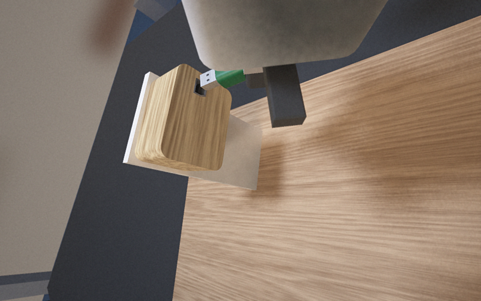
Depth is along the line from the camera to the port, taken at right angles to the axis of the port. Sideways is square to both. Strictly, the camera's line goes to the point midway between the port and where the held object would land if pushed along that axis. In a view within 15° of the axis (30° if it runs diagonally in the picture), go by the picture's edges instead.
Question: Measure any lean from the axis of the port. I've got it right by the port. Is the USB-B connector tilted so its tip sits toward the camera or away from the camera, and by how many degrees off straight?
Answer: Tip toward the camera, 19°

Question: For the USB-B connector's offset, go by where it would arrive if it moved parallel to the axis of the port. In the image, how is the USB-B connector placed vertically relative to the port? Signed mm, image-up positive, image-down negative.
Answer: +1.8 mm

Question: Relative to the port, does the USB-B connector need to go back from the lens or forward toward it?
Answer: Back from the lens, 1.9 mm.
